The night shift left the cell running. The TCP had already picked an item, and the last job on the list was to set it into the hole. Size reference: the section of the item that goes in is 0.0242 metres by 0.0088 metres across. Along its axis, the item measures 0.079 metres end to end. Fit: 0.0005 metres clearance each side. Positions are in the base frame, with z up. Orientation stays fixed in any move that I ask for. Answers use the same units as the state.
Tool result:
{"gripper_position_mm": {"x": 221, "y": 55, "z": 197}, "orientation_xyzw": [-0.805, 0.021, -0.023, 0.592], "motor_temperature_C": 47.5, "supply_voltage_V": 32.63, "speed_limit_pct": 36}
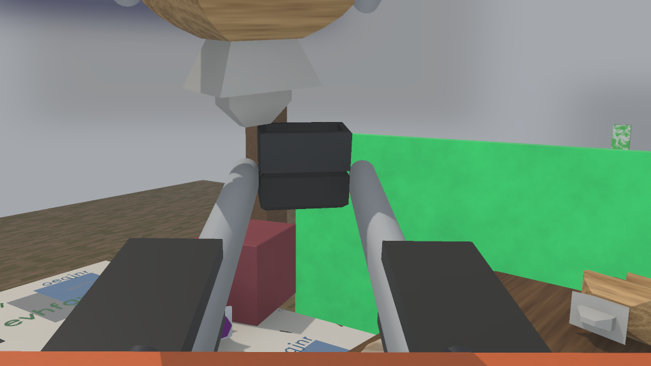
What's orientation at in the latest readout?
[-0.805, 0.021, -0.023, 0.592]
